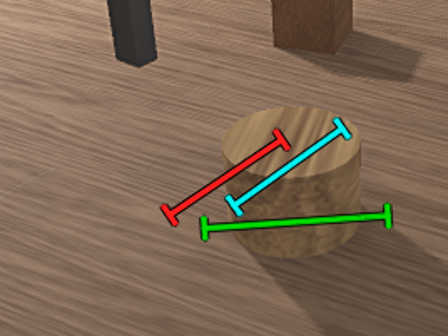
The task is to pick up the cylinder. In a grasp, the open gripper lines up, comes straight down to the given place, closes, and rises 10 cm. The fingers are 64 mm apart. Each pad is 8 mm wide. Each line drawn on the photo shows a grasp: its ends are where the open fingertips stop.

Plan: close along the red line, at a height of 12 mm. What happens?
A finger catches its edge, and pushes it aside.
